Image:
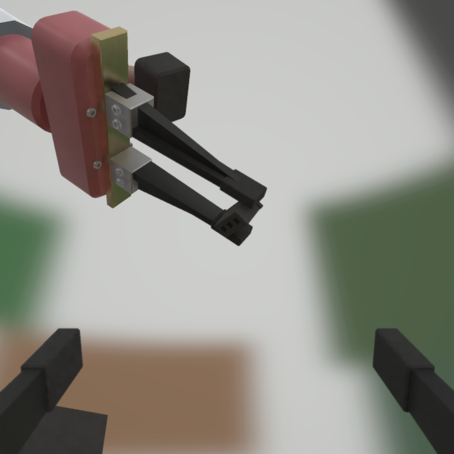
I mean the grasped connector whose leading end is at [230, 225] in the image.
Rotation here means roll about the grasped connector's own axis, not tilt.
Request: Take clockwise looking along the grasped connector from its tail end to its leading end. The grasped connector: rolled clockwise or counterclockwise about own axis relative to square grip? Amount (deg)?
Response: Counterclockwise, 25.5°

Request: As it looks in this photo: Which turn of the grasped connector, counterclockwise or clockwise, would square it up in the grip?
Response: Counterclockwise

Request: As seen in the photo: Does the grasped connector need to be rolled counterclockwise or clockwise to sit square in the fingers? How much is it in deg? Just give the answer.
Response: Counterclockwise, 25.5°

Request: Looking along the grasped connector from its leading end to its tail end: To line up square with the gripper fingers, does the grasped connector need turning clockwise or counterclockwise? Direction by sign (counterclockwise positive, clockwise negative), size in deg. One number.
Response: 25.5
